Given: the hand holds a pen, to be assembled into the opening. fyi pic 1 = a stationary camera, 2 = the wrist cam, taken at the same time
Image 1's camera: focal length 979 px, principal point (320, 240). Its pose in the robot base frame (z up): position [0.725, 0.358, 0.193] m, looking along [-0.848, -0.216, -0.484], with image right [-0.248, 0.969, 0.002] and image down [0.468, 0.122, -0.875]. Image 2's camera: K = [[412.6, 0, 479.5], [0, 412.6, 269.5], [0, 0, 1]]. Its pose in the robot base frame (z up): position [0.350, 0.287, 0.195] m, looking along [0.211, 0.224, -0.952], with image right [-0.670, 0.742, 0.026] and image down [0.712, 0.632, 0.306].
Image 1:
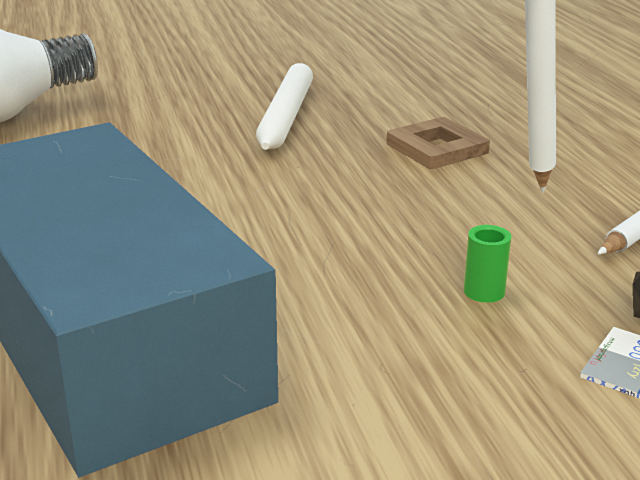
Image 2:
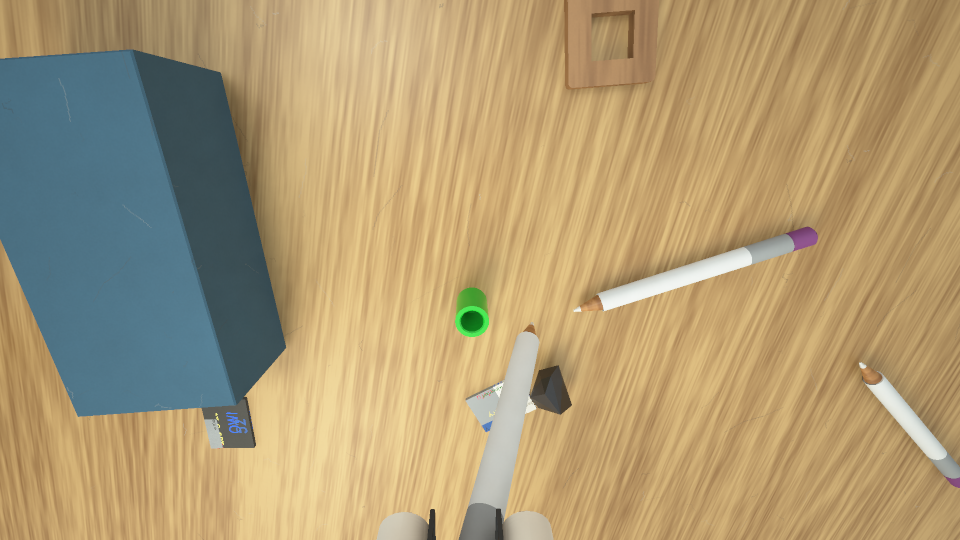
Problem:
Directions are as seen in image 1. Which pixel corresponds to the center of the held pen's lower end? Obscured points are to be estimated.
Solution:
(542, 191)
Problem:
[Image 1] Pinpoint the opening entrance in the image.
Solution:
(489, 234)
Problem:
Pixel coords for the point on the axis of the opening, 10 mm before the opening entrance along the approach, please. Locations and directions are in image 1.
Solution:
(492, 210)
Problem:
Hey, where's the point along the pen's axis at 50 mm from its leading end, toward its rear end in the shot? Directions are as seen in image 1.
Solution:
(541, 80)
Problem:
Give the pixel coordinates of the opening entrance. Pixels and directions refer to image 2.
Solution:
(472, 321)
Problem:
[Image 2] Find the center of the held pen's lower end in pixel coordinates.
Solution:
(532, 322)
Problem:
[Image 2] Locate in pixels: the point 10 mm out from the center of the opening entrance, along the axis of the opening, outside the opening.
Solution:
(472, 331)
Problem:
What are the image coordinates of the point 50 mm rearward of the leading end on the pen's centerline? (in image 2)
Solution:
(511, 406)
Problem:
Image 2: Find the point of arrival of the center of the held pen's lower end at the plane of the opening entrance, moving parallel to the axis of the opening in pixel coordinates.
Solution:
(529, 313)
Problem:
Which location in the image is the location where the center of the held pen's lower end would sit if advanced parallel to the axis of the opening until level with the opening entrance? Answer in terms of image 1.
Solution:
(539, 215)
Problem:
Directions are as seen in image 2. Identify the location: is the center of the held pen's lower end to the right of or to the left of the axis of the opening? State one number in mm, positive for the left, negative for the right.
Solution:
-26.0
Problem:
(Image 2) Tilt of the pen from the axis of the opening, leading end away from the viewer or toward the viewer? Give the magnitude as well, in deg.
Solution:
toward, 6°
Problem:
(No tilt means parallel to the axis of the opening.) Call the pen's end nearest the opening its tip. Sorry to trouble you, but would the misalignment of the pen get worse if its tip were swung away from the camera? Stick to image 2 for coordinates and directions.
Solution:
No
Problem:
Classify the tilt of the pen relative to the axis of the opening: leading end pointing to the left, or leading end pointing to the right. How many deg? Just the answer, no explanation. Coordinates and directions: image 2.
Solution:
right, 17°
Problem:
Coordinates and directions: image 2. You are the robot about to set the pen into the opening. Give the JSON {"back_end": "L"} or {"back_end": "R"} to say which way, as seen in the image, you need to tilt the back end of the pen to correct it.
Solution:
{"back_end": "R"}
